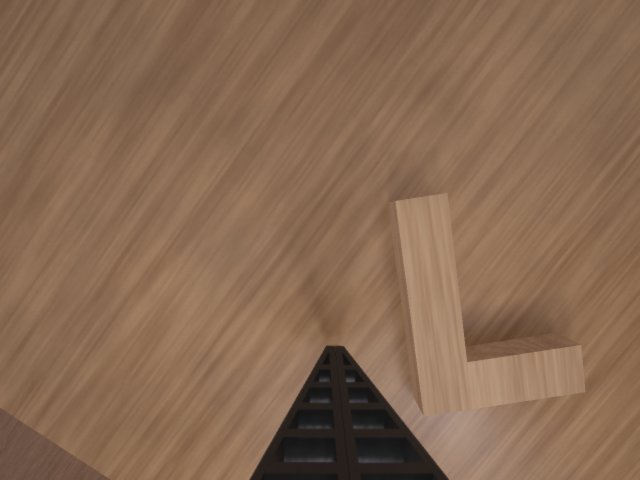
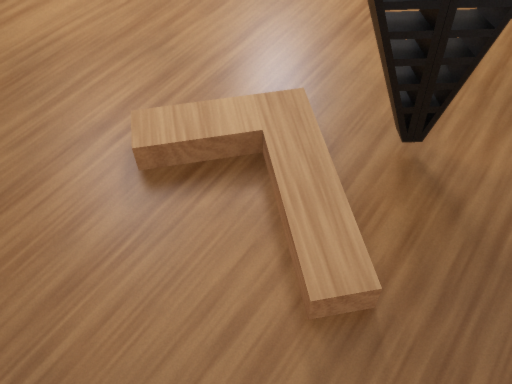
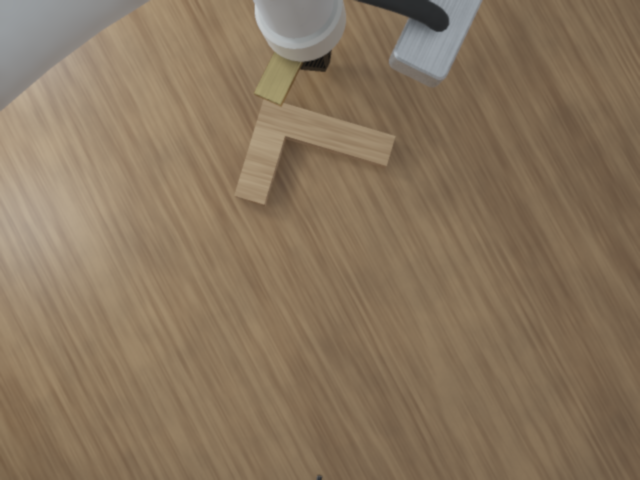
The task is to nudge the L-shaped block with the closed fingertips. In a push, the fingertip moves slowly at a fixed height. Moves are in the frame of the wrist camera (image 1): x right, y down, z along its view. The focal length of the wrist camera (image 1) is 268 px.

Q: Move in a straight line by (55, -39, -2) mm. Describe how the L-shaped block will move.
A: It slides, and turns clockwise by about 20° (seen from above).

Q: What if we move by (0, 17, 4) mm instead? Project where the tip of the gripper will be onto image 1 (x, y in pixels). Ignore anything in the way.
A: (334, 381)

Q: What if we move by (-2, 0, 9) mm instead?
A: (330, 349)

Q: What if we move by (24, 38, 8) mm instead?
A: (373, 413)

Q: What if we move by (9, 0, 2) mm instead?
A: (349, 353)
